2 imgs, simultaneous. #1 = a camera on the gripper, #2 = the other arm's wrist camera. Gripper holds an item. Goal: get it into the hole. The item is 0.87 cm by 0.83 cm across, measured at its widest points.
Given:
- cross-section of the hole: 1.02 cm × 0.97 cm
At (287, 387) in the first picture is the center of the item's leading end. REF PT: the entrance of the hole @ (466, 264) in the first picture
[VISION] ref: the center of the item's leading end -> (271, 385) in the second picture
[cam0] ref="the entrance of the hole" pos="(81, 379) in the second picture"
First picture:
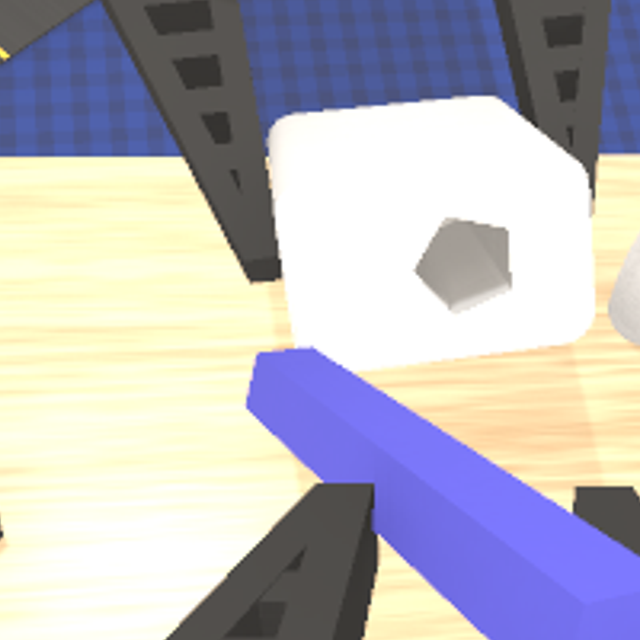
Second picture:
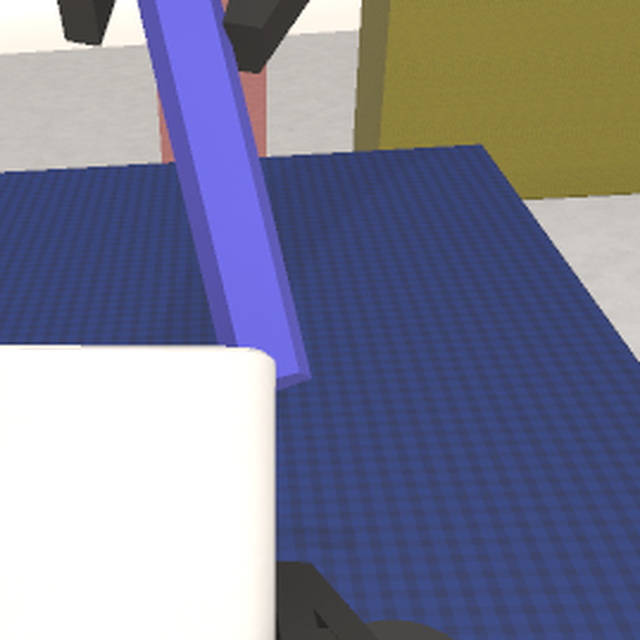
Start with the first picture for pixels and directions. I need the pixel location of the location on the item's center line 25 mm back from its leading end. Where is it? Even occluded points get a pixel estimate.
(368, 450)

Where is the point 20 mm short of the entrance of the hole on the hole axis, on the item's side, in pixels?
(504, 326)

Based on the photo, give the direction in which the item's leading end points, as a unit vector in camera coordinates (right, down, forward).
[-0.43, -0.25, 0.87]

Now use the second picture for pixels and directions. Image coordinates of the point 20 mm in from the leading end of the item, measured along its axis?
(227, 201)

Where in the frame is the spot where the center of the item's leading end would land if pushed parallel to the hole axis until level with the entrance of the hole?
(271, 408)

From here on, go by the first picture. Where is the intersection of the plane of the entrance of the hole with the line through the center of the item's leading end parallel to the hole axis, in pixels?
(286, 378)

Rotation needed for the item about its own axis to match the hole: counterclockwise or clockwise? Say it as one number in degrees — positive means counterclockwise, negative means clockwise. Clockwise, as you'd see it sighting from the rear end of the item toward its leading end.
-14

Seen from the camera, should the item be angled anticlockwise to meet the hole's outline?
No

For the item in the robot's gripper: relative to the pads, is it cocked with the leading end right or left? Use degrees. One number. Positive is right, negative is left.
-27

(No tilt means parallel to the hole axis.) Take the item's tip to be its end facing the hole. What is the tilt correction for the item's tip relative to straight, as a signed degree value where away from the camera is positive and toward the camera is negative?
-4°

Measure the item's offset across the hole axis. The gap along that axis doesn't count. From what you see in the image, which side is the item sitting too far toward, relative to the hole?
The left

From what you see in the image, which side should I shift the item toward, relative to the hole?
The right

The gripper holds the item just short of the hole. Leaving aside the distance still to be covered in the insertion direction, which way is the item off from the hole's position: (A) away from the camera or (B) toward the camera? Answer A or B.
A

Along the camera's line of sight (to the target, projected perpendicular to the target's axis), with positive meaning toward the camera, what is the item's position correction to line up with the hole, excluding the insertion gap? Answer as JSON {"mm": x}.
{"mm": 6.0}

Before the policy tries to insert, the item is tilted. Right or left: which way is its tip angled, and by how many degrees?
Left, 15 degrees

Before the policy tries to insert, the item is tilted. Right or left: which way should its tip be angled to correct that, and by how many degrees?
Right, 15 degrees

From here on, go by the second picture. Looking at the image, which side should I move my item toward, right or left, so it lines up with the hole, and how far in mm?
Left, 19.0 mm

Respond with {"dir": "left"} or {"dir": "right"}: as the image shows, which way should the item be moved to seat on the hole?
{"dir": "left"}

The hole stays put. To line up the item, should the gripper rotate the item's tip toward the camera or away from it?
Rotate the tip 6° toward the camera.

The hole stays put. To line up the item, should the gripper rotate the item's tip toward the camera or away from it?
Rotate the tip 6° toward the camera.

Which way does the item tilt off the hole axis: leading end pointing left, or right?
right
